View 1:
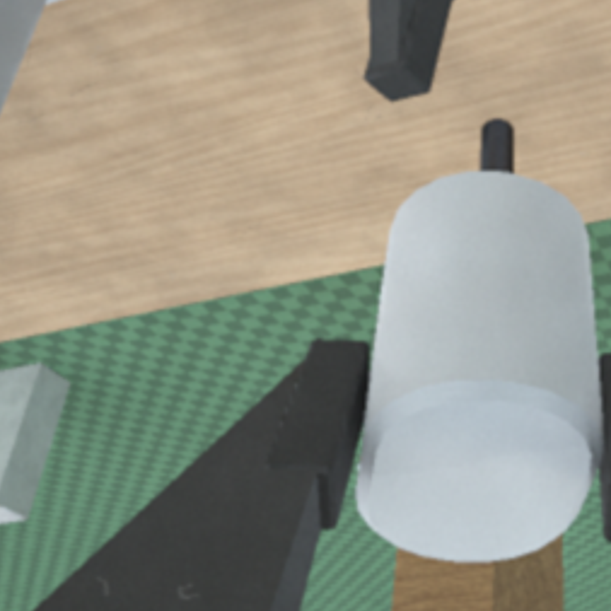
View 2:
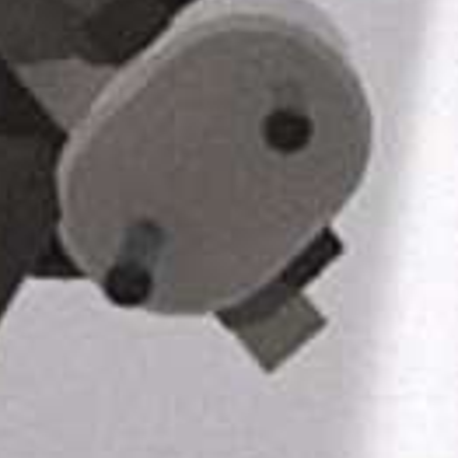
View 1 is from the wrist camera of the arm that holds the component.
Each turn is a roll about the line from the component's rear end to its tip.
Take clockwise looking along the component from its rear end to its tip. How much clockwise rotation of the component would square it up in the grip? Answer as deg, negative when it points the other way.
-9
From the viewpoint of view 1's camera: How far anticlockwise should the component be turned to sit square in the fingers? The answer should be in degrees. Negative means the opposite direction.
9
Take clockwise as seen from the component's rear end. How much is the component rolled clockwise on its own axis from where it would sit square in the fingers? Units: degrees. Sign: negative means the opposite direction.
9
